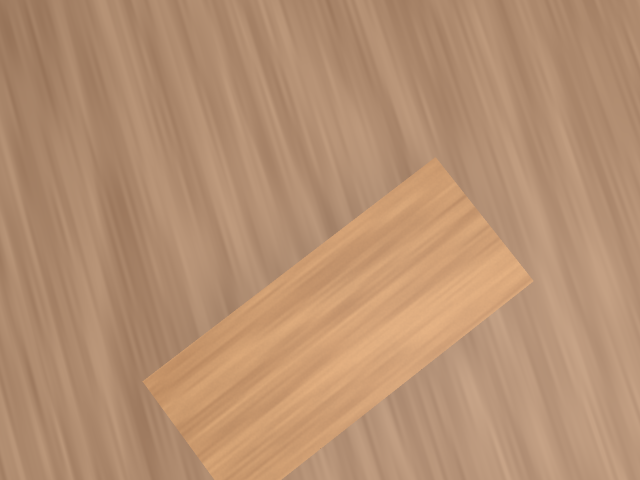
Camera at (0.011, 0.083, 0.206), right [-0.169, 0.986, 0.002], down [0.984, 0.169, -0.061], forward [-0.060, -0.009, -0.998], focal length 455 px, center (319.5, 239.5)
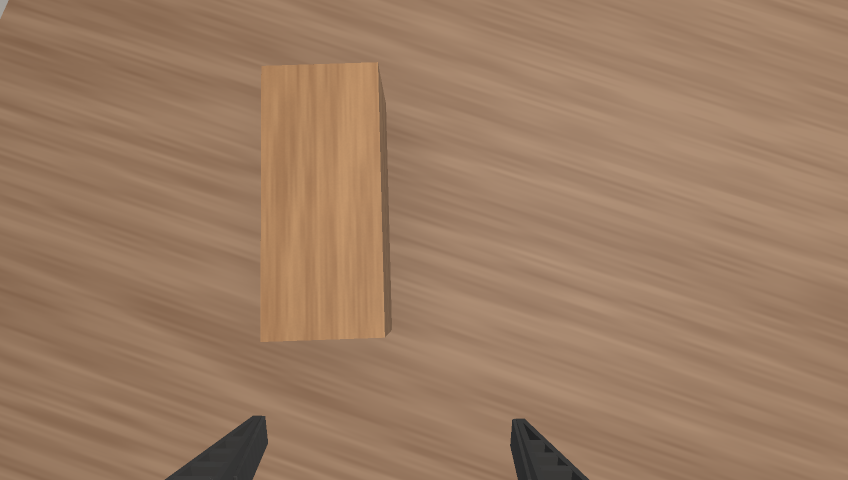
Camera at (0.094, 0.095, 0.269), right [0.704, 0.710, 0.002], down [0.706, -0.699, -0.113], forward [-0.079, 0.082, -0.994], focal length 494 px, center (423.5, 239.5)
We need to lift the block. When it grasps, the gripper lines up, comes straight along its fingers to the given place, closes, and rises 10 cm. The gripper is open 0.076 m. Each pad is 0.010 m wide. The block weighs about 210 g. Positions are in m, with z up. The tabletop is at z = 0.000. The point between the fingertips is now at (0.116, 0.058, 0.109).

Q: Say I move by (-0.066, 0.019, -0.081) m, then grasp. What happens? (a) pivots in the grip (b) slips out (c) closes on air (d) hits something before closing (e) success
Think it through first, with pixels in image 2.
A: Open fingertips: (255, 257) and (411, 259)
Their height above the table: 0.029 m
Way in: clear.
The fingers overlap it by 0.027 m from their tips.
Width at the pads: 0.054 m
Once gripped, the pads press on it head-on.
Weight: about 210 g
Center of mass: (331, 207)
The pads can hold that.
Answer: e

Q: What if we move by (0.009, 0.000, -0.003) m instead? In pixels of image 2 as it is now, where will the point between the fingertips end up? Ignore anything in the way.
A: (409, 448)
